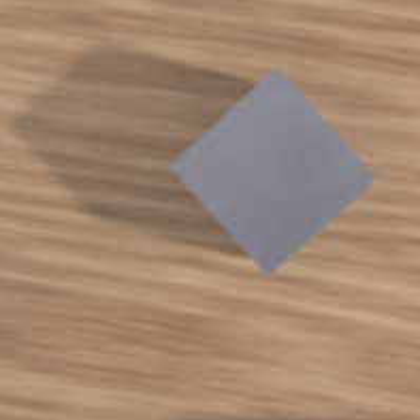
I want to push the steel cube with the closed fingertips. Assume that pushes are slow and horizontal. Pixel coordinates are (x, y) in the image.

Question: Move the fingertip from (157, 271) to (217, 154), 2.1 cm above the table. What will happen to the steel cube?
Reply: It slides, and turns clockwise by about 30° (seen from above).
